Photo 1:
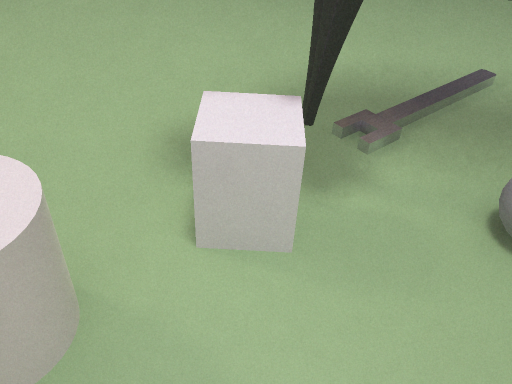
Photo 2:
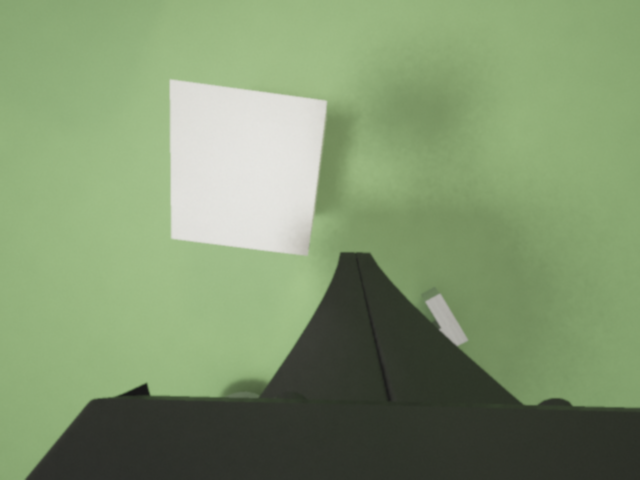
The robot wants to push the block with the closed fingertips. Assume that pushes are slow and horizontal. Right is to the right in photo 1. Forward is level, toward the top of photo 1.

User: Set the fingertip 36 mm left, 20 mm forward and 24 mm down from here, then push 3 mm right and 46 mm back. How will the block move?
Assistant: It slides along with almost no turn.

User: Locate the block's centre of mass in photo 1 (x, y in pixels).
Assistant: (248, 172)
